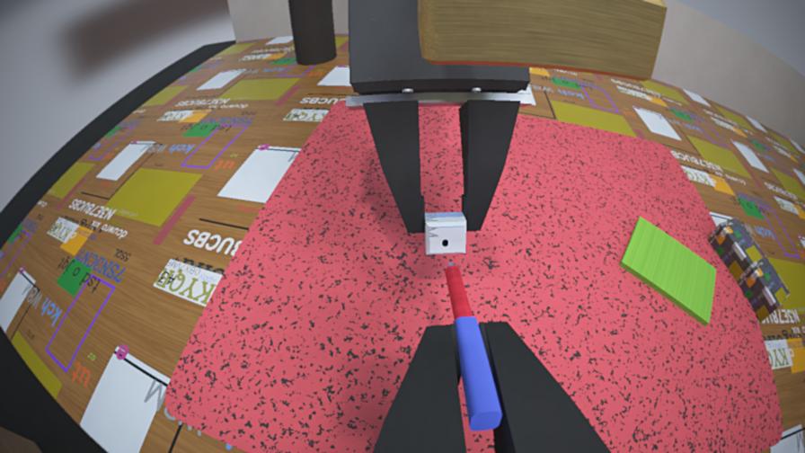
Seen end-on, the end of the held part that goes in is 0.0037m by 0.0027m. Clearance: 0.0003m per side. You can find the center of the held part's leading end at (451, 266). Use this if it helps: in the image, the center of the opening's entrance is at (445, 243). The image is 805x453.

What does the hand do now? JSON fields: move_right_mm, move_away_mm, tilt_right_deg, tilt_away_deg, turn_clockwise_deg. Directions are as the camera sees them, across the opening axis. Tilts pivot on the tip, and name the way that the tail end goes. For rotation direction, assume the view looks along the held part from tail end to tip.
{"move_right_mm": 0.0, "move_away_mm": 0.0, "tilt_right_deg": 0, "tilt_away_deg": 0, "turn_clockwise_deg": 0}

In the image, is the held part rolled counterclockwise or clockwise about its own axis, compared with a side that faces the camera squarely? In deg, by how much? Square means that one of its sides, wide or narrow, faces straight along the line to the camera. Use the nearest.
Unclear from this view: probably between 30° clockwise and 6° counterclockwise. I'd look again from closer, or from another side.

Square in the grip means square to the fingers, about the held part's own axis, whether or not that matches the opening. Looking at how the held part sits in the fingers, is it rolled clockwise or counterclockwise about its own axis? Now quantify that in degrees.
Hard to tell from this view: probably between 30° clockwise and 6° counterclockwise. A closer look or another angle would help.

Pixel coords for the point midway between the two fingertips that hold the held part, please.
(465, 329)

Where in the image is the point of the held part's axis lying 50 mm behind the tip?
(468, 340)

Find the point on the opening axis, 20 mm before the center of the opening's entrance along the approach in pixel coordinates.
(449, 261)

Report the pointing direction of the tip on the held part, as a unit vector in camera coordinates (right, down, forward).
[0.04, -0.35, 0.94]

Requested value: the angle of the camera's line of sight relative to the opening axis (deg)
26°

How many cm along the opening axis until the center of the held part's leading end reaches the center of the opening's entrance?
2.4 cm

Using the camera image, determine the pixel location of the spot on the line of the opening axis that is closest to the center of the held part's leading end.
(451, 266)
